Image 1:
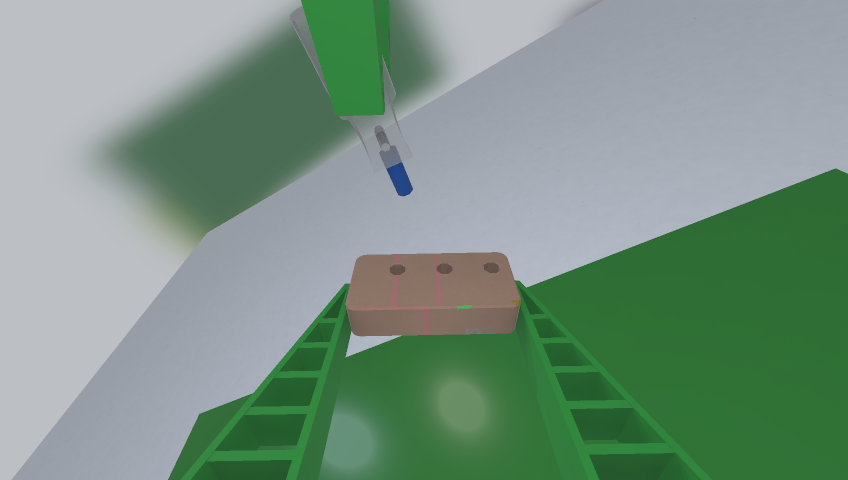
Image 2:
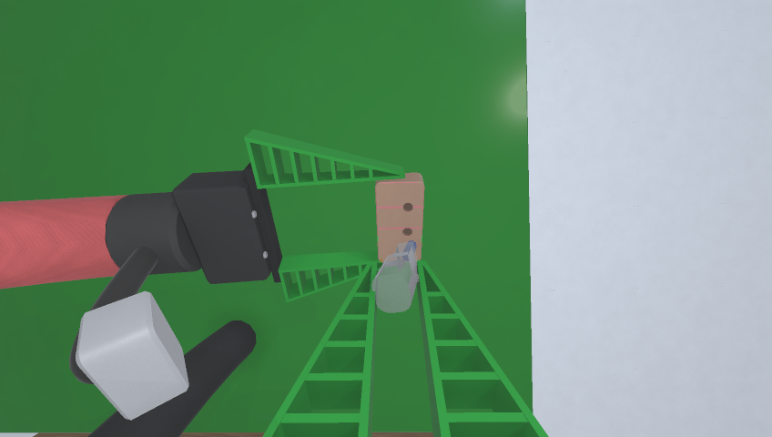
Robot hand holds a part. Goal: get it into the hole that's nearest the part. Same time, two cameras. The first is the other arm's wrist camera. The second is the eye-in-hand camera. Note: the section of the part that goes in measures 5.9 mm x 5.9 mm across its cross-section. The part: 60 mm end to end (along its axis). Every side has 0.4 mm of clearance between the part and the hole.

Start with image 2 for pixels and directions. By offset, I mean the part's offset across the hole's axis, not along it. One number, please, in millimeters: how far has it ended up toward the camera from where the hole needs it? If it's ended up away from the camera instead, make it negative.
-5.3 mm
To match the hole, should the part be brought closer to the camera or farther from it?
Closer
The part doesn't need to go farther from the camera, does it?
No, it doesn't.
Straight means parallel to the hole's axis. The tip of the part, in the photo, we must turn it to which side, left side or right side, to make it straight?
left
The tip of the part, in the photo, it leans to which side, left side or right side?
right
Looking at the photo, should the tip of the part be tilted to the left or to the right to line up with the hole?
To the left.
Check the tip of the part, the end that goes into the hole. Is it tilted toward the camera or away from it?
Away from it
